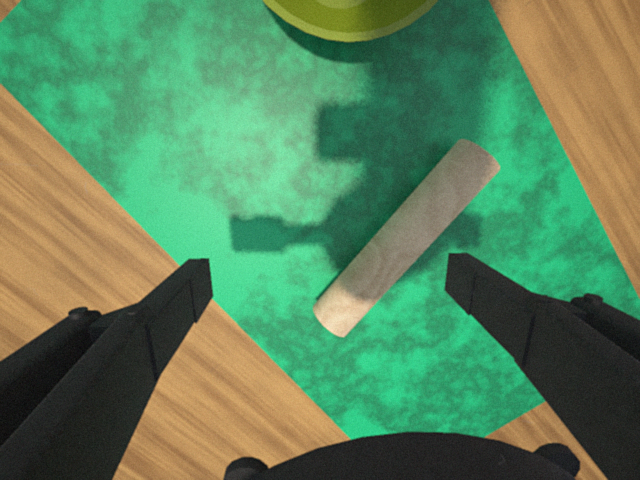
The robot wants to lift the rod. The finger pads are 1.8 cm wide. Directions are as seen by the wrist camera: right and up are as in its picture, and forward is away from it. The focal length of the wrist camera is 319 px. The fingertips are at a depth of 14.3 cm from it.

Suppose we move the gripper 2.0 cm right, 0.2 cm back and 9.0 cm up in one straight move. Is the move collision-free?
Yes
